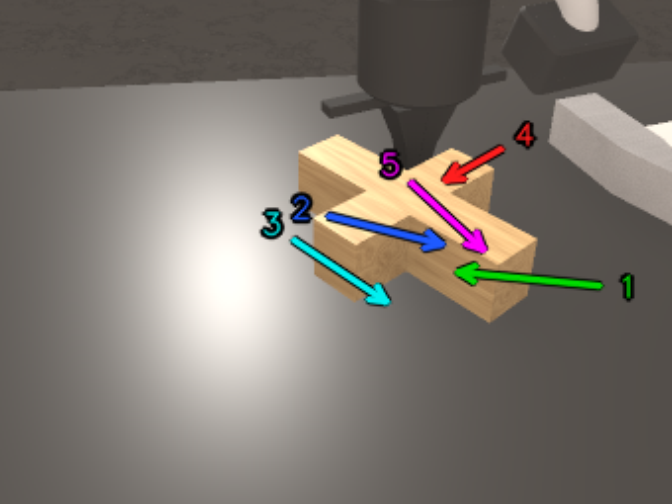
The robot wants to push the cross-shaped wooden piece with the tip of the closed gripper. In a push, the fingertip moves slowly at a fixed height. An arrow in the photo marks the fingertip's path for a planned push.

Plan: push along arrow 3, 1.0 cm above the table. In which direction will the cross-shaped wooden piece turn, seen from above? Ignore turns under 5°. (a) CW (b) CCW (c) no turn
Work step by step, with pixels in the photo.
The push goes from (294, 240) to (386, 301).
In the photo, it goes mostly right.
The center of mass is at (406, 220). Projected to the push's height, it's at (405, 229).
The push's line passes below the center of mass.
Pushing right, below the center of mass, turns it counterclockwise.
Answer: b
